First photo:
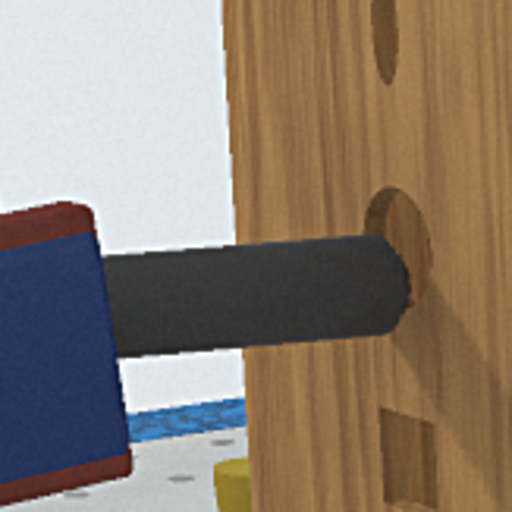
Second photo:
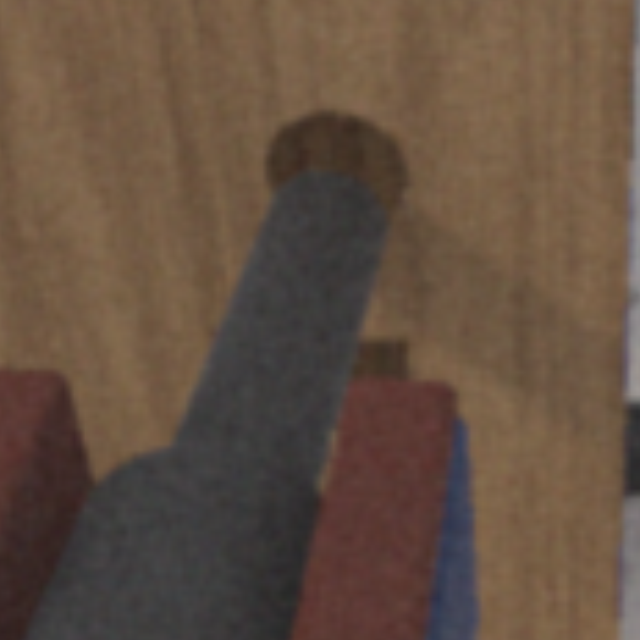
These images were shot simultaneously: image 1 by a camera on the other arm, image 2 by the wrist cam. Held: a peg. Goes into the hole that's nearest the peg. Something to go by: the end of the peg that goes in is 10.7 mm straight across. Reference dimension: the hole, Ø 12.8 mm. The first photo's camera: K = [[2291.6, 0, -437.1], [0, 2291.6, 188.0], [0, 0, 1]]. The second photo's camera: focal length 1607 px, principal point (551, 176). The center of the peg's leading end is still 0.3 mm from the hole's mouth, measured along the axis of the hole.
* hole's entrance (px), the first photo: (396, 247)
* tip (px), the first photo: (392, 283)
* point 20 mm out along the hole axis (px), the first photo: (220, 268)
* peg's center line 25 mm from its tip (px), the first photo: (171, 302)
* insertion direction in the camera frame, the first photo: [0.98, -0.10, 0.19]
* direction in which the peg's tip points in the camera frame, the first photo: [0.98, -0.07, 0.20]
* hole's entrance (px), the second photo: (337, 175)
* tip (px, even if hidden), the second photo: (331, 214)
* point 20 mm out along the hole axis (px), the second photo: (293, 310)
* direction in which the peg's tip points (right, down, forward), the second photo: [0.05, -0.49, 0.87]
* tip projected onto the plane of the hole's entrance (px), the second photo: (331, 212)
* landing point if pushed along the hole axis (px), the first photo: (394, 283)
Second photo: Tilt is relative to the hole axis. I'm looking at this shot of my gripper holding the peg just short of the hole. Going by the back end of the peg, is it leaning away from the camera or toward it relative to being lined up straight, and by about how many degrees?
Toward the camera, 2°
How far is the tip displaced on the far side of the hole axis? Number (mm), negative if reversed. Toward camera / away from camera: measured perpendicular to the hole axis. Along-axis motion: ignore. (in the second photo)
+4
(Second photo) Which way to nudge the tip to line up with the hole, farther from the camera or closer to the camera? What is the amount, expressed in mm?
closer, 4 mm
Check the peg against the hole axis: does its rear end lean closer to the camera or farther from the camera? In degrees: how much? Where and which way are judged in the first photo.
0°
